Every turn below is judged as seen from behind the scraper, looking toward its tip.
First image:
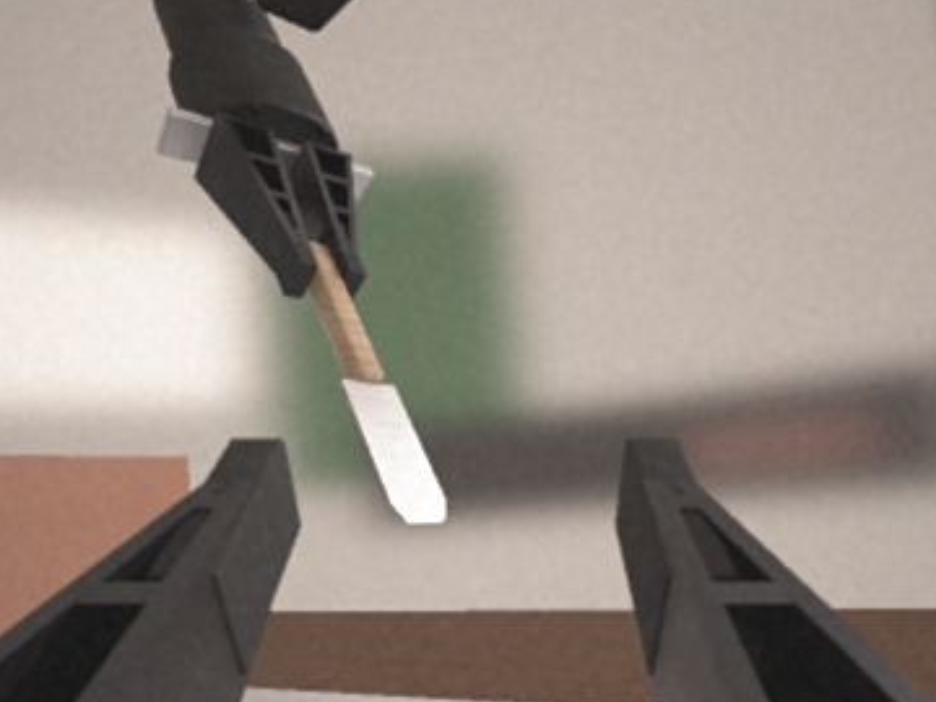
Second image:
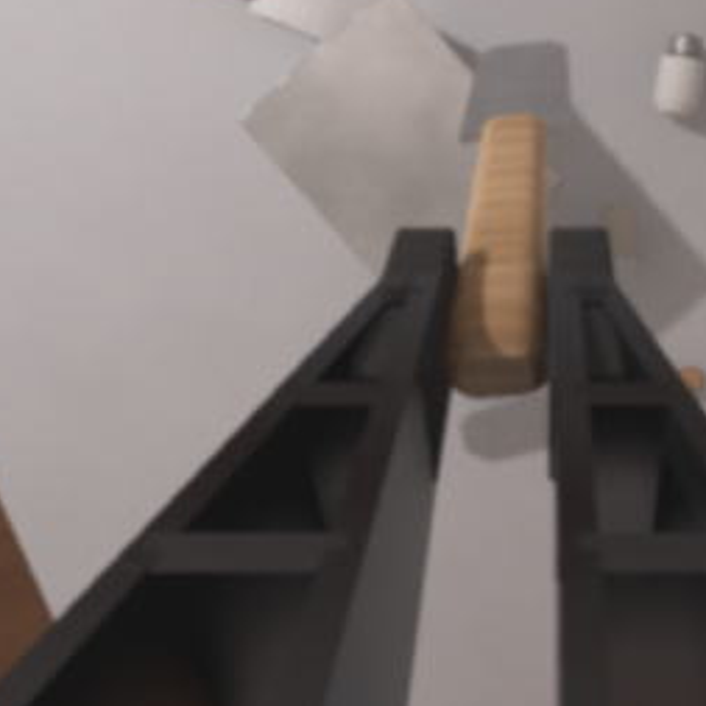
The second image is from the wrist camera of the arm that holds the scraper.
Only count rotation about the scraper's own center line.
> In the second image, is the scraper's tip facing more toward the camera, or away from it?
Away

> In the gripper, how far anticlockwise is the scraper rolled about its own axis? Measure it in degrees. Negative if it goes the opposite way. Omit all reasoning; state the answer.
6
